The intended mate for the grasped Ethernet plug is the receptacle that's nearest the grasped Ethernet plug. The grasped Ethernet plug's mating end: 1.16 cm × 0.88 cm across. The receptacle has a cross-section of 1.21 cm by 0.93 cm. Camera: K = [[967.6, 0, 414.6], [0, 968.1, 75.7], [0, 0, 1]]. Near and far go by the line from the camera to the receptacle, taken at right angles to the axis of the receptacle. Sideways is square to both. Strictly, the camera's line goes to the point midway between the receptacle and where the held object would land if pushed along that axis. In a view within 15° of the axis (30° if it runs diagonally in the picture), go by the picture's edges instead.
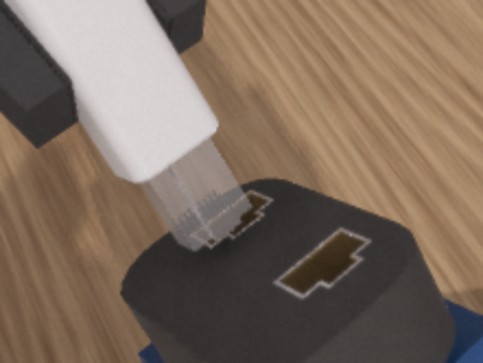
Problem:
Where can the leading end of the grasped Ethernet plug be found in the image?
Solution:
(216, 226)

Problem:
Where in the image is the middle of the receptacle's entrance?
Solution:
(231, 218)

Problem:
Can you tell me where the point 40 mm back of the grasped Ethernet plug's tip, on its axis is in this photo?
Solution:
(82, 14)

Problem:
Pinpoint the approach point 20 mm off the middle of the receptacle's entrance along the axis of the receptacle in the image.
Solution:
(176, 121)

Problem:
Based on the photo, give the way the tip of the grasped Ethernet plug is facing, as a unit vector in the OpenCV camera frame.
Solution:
[0.42, 0.84, 0.35]

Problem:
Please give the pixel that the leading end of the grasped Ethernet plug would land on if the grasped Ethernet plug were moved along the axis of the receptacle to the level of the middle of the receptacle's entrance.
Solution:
(224, 240)

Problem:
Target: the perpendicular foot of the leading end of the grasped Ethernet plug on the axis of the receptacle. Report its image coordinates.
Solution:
(223, 204)

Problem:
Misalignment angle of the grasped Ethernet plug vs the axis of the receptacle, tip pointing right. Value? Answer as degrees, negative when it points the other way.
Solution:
2

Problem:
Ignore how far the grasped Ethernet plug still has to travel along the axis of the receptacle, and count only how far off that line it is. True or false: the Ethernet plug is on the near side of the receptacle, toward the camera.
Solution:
True

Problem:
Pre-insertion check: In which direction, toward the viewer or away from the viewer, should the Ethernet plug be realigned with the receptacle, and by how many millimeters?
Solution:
Away from the viewer, 6 mm
